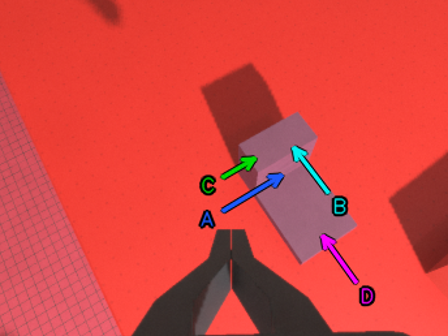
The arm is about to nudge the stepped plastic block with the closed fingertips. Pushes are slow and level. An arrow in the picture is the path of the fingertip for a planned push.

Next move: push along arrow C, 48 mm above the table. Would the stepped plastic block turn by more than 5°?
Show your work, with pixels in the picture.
The push goes from (223, 177) to (254, 159).
In the picture, it goes mostly right.
The center of mass is at (285, 174). Projected to the push's height, it's at (289, 161).
The push's line passes above the center of mass.
Pushing right, above the center of mass, turns it clockwise.
Answer: Yes
